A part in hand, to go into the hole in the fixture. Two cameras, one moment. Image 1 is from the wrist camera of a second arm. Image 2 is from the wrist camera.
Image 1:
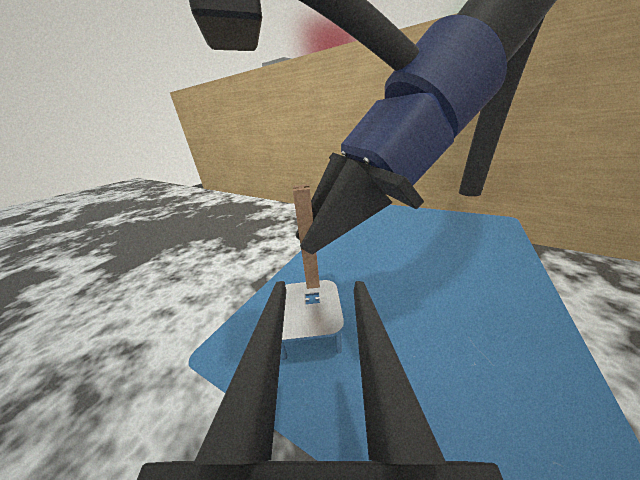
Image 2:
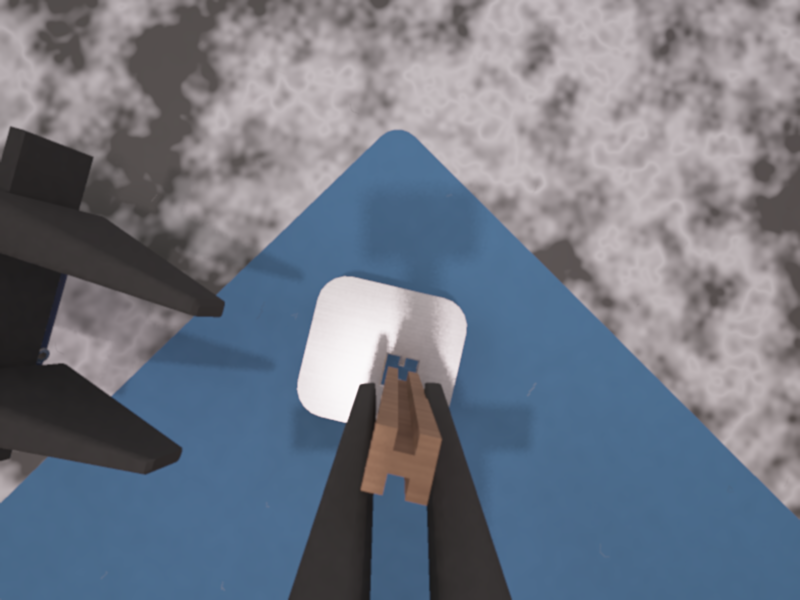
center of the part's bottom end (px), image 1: [313, 283]
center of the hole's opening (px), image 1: [312, 298]
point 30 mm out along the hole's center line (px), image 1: [308, 271]
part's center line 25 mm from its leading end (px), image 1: [310, 259]
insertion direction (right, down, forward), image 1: [0.08, 0.86, 0.50]
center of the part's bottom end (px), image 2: [399, 385]
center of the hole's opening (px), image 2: [399, 372]
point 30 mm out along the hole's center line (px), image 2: [399, 384]
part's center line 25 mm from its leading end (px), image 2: [400, 398]
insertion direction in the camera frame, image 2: [0.00, 0.04, 1.00]
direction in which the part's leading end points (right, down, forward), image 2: [0.00, 0.04, 1.00]
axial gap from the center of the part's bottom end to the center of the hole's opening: 16 mm
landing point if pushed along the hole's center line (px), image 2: [399, 378]
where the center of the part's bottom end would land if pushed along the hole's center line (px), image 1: [314, 297]

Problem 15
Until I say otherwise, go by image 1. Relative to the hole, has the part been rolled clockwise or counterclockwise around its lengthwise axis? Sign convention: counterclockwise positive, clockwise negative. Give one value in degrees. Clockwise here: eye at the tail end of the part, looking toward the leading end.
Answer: 0

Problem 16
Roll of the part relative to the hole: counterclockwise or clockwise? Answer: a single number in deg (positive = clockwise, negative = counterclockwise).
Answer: 0

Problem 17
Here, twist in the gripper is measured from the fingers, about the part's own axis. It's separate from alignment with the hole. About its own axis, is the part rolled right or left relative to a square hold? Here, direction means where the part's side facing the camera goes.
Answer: left
